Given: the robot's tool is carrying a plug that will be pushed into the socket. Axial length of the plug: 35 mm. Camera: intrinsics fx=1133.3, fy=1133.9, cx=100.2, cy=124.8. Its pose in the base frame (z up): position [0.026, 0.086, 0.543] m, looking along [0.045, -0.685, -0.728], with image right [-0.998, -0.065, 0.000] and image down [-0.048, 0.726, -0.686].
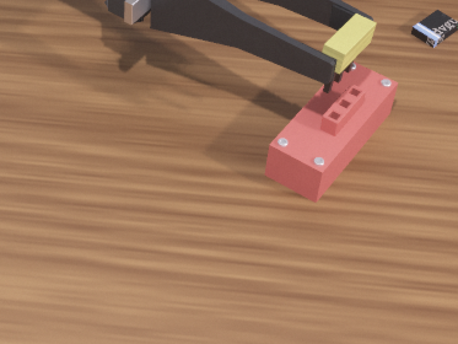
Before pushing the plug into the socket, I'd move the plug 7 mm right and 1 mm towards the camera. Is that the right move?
Not yet. Swing the plug's upper end 3° left and 4° towards the camera, pivoting on its lower end. Then make that move, and push it straight in.
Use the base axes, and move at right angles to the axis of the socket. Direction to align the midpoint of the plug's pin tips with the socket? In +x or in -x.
-x
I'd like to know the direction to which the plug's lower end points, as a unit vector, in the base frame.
[0.07, 0.05, -1.00]
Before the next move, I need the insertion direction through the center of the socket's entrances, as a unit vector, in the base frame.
[0.00, 0.00, -1.00]
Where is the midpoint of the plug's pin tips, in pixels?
(336, 80)
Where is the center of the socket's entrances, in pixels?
(344, 102)
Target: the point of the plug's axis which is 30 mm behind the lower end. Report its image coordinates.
(348, 40)
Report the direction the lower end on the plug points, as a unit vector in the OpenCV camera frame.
[-0.08, 0.72, 0.69]
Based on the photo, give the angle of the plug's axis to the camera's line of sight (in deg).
51°
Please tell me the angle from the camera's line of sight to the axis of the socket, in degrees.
46°
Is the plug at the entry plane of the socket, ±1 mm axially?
no
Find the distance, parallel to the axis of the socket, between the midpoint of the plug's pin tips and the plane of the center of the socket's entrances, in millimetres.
16 mm
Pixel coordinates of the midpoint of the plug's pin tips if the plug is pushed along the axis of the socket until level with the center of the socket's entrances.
(332, 99)
